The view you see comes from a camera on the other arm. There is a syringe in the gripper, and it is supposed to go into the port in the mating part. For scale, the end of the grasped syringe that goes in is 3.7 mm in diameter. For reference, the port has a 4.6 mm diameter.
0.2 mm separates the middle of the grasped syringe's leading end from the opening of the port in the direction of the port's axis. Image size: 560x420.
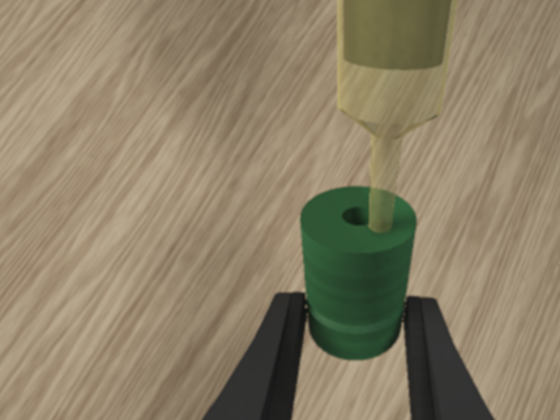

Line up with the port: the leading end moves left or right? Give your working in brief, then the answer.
Leading end at (380, 226), port at (358, 216)
Gap along the axis ≈ 0.2 mm
Pushed straight in, it lands at (380, 228)
Its miss has a component of 22.1 px right
Scale that way ≈ 7.36 px/mm
Offset = 22.1 / 7.36 = 3.0 mm
Answer: left

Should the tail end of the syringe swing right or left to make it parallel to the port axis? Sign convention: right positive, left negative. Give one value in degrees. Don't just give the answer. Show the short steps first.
Leading end at (380, 226)
20 mm back along its center line: (392, 64)
If it were straight, that would be at (392, 67)
The difference has a component of 0.1 px right
At about 9.72 px/mm, that's 0.1 / 9.72 = 0.0 mm
Its tail end leans asin(0.0 / 20) = 0° that way
Answer: 0

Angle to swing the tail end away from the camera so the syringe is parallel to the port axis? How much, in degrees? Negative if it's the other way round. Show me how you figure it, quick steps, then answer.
If it were straight, the syringe would be seen about 54° from end-on
It's seen about 58° from end-on
Its tail end leans 58 - 54 = 4° farther from the camera, so its leading end points closer to the camera
Answer: -4

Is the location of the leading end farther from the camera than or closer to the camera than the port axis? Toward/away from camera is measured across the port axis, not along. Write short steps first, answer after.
Leading end at (380, 226), port at (358, 216)
Gap along the axis ≈ 0.2 mm
Pushed straight in, it lands at (380, 228)
Its miss has a component of 10.9 px closer to the camera
Scale that way ≈ 4.27 px/mm
Offset = 10.9 / 4.27 = 2.6 mm
Answer: closer
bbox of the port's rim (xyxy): [342, 206, 375, 225]
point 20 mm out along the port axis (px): (363, 61)
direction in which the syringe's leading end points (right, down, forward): [-0.03, 0.80, 0.59]
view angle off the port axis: 55 degrees
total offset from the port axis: 3.9 mm
